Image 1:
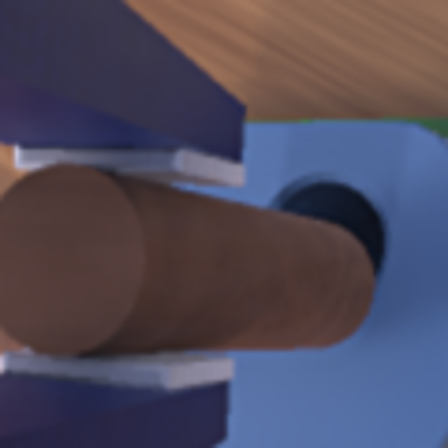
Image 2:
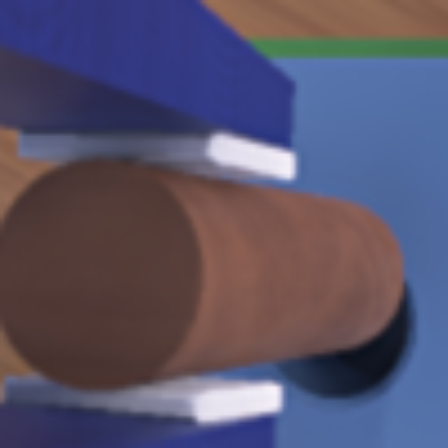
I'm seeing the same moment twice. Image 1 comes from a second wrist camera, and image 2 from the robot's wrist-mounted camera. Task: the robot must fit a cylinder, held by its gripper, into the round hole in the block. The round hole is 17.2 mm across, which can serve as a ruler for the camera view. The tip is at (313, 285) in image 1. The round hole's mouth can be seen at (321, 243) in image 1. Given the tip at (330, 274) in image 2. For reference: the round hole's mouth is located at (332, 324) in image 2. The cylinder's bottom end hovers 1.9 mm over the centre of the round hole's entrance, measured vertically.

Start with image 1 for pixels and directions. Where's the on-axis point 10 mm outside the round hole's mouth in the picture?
(290, 237)
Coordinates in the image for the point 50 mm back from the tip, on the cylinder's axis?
(127, 266)
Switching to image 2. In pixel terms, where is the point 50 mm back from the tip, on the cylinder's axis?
(158, 274)
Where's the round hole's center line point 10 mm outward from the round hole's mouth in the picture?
(311, 328)
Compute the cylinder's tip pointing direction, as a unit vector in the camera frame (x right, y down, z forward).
[0.31, 0.00, 0.95]
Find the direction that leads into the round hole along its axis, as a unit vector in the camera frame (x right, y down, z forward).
[0.27, -0.01, 0.96]
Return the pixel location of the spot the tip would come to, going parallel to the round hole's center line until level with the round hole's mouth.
(334, 274)
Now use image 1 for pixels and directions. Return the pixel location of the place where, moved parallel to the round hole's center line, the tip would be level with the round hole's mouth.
(319, 286)
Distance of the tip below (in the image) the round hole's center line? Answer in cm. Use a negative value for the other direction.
0.57
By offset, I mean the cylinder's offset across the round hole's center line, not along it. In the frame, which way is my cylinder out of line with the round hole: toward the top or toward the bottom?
bottom
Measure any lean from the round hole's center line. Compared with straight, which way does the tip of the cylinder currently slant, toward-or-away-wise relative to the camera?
Away from the camera
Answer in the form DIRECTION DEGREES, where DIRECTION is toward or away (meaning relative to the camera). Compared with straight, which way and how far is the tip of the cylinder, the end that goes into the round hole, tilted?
away 2.7
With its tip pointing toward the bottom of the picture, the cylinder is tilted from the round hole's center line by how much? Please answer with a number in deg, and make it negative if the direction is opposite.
-0.4
